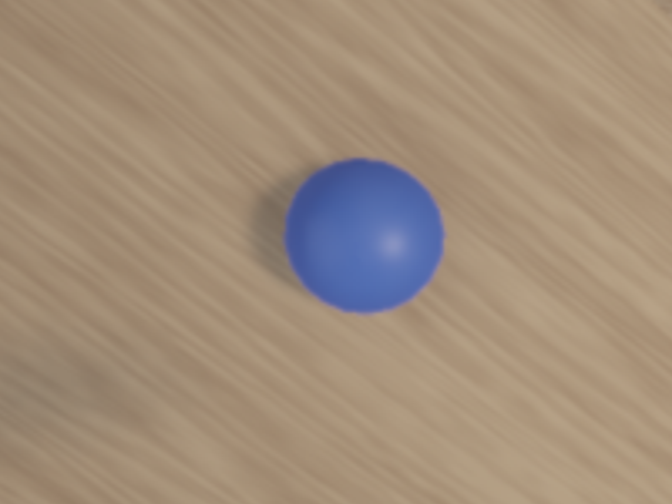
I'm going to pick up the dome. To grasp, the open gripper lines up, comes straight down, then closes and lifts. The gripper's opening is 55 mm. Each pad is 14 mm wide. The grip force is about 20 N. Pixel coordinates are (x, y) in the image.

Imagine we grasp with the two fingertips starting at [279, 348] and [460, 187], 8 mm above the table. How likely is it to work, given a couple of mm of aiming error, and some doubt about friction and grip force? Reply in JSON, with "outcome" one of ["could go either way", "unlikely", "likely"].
{"outcome": "could go either way"}
